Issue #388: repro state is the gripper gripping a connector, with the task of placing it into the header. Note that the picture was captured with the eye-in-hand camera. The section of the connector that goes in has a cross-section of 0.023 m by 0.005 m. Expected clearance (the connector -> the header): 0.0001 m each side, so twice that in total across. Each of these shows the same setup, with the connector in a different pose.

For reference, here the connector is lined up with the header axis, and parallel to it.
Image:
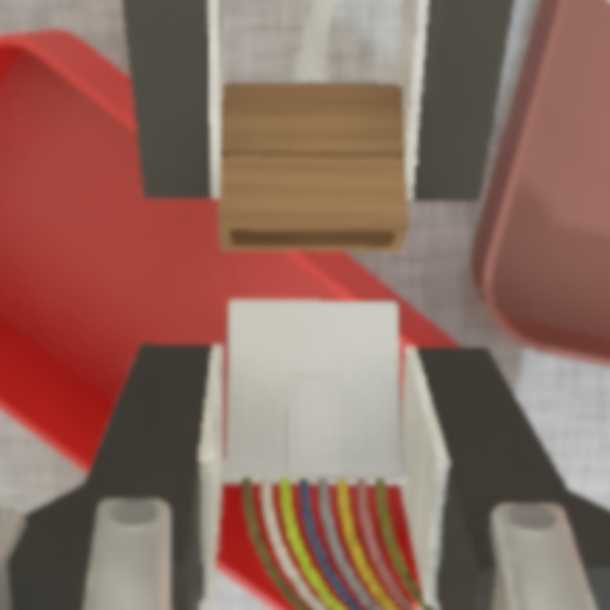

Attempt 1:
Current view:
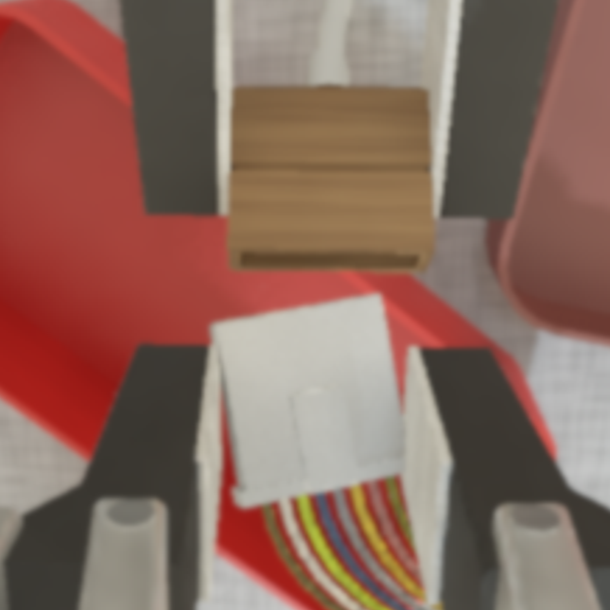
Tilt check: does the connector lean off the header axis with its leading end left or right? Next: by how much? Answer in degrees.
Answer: Left, 10°
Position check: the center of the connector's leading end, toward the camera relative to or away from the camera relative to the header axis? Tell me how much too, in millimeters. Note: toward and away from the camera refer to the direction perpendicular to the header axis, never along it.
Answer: Away, 6.0 mm
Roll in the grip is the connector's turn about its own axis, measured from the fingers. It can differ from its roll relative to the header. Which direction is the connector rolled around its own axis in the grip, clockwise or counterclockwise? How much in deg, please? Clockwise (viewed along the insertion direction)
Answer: Clockwise, 12°
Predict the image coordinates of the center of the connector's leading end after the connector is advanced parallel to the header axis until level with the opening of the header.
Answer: (294, 276)

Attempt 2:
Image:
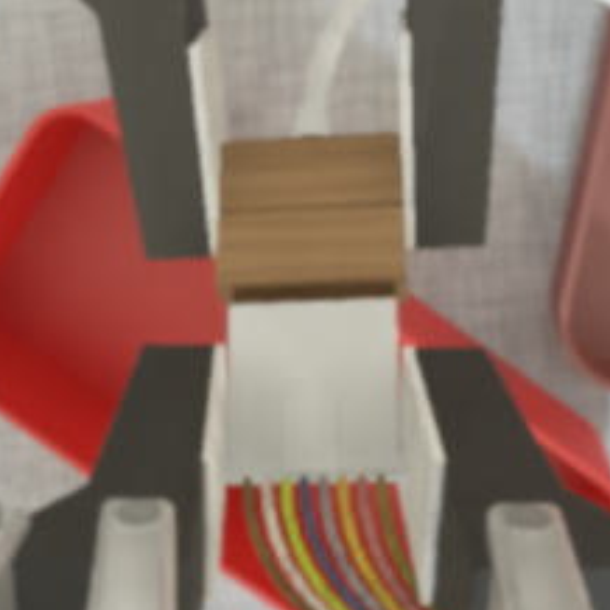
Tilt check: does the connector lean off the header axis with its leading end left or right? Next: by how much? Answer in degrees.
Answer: 0°
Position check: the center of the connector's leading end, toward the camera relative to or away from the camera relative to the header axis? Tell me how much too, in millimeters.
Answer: Away, 0.1 mm
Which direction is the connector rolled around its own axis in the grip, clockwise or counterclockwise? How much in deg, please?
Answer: Counterclockwise, 7°
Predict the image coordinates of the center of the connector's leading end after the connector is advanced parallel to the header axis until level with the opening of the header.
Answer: (312, 293)

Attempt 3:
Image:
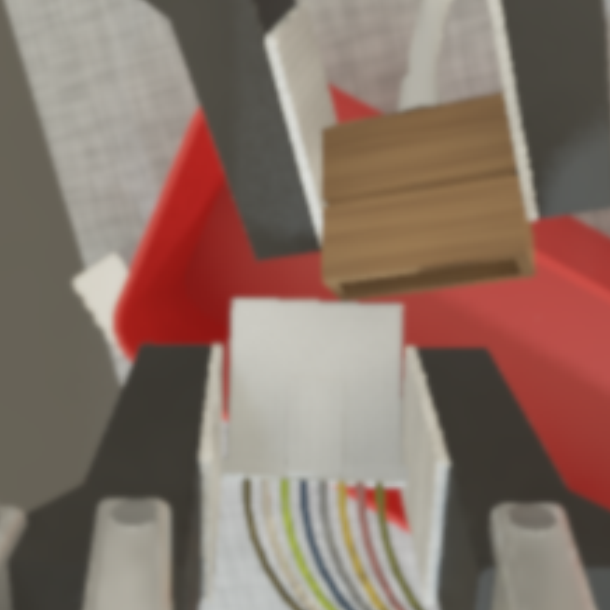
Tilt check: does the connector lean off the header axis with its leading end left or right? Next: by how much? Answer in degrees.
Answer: Right, 2°
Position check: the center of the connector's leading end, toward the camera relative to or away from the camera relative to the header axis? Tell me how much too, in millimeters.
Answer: Away, 7.4 mm
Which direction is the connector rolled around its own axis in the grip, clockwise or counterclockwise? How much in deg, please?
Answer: 0°
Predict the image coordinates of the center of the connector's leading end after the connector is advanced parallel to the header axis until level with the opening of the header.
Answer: (316, 302)

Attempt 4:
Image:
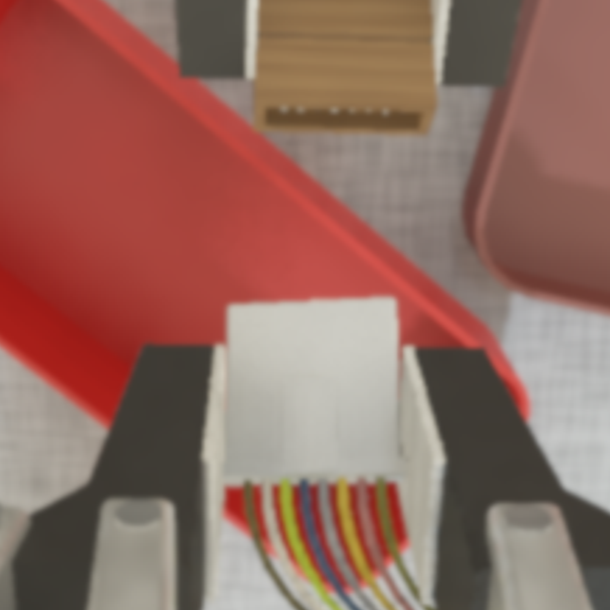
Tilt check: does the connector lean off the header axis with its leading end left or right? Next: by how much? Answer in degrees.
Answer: 0°
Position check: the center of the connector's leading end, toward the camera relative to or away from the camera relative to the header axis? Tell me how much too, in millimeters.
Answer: Away, 1.1 mm
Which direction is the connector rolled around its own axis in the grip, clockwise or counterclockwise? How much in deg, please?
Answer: Counterclockwise, 9°
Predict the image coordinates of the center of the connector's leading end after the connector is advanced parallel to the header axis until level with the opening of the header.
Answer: (311, 123)

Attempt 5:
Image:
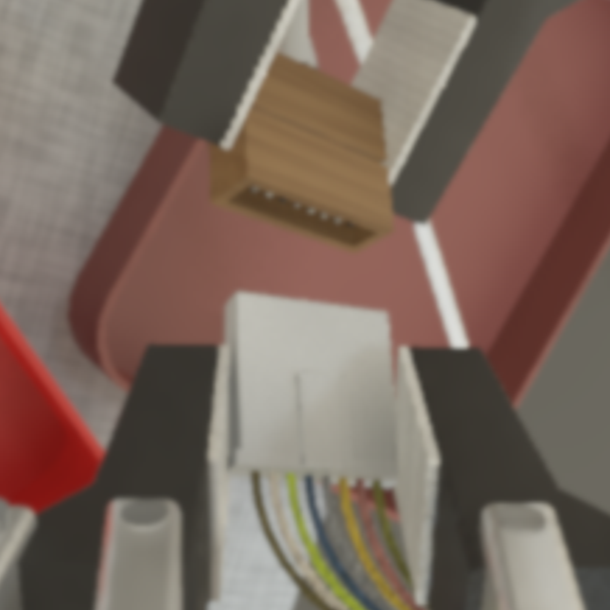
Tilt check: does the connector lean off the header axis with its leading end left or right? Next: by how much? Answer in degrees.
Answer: 0°
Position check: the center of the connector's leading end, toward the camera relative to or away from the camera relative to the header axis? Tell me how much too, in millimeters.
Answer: Away, 6.1 mm
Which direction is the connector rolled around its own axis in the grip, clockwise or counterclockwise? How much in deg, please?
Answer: Clockwise, 22°
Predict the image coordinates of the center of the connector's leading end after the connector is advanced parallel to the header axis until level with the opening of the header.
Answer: (302, 238)

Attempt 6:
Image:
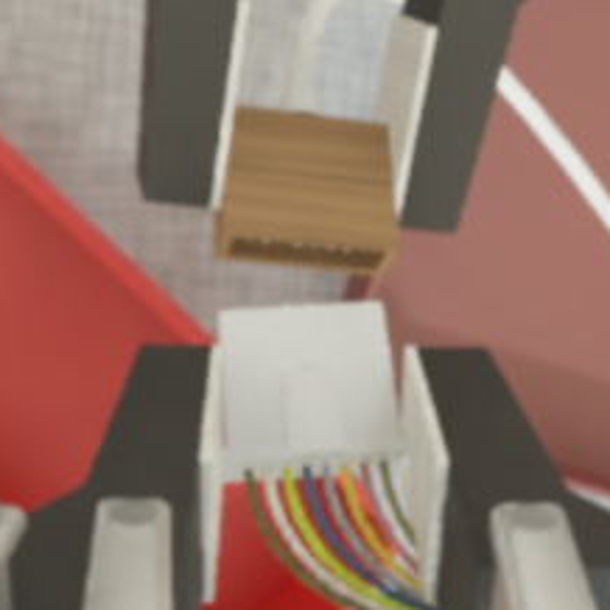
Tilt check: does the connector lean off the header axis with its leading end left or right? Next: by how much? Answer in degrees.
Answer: Left, 3°
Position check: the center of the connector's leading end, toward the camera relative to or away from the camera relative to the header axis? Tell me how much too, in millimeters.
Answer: Toward, 1.1 mm
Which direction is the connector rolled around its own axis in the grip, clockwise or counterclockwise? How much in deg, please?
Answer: Counterclockwise, 1°
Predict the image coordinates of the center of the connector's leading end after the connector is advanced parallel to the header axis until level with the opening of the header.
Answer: (296, 250)

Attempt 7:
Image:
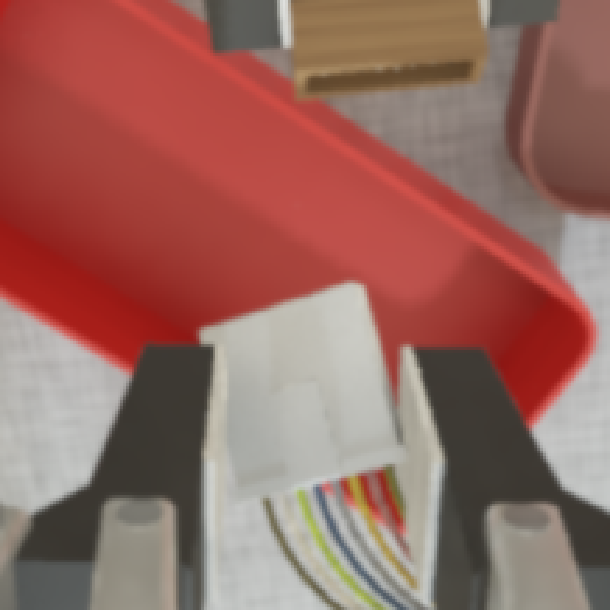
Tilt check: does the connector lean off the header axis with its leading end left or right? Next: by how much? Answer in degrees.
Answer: Left, 9°
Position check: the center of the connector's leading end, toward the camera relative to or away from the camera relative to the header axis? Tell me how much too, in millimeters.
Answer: Away, 4.3 mm
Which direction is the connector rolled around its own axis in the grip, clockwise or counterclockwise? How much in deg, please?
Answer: Counterclockwise, 20°
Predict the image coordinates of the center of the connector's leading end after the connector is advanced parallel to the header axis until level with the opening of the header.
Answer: (261, 108)
